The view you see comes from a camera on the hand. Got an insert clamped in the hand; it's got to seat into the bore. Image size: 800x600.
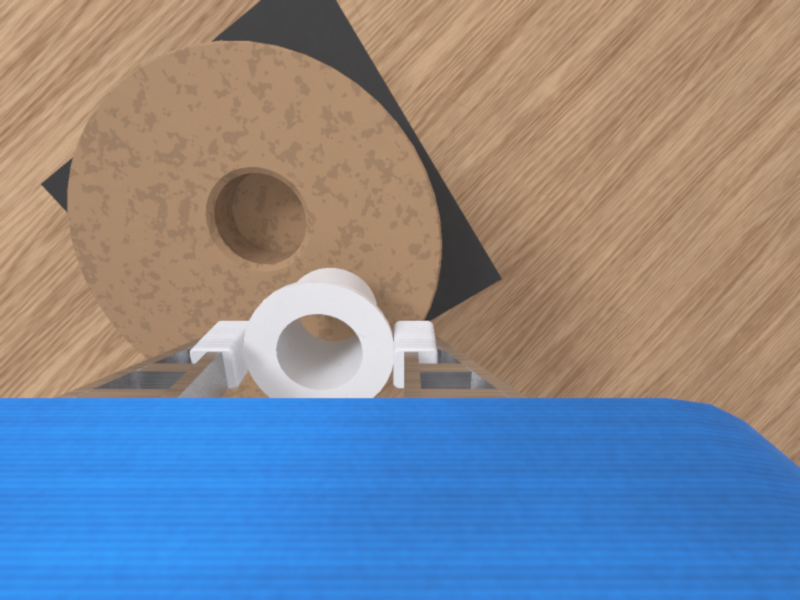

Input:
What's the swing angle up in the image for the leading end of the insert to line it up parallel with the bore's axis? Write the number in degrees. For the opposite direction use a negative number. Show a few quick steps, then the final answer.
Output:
Leading end at (332, 310)
20 mm back along its center line: (323, 341)
If it were straight, that would be at (320, 341)
The difference has a component of 0.1 px up in the image
At about 3.53 px/mm, that's 0.1 / 3.53 = 0.0 mm
Its back end leans asin(0.0 / 20) = 0° that way
Final answer: 0

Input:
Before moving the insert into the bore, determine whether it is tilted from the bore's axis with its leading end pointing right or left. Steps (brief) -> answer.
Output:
Leading end at (332, 310)
20 mm back along its center line: (323, 341)
If it were straight, that would be at (320, 341)
The difference has a component of 3.1 px right
At about 3.93 px/mm, that's 3.1 / 3.93 = 0.8 mm
Its back end leans asin(0.8 / 20) = 2° that way, so its leading end points left
Final answer: left

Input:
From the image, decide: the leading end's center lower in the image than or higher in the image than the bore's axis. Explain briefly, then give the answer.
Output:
Leading end at (332, 310), bore at (258, 221)
Gap along the axis ≈ 9.6 mm
Pushed straight in, it lands at (337, 298)
Its miss has a component of 77.5 px down in the image
Scale that way ≈ 3.13 px/mm
Offset = 77.5 / 3.13 = 24.8 mm
Final answer: lower

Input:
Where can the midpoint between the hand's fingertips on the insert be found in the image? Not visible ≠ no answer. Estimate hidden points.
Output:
(326, 338)

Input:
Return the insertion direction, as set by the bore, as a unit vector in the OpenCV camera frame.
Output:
[0.00, -0.36, 0.93]

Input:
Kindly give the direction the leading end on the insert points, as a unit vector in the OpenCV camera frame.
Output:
[-0.04, -0.36, 0.93]

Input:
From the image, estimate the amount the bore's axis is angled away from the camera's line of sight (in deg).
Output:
22 degrees

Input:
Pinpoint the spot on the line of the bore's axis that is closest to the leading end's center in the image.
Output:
(247, 228)
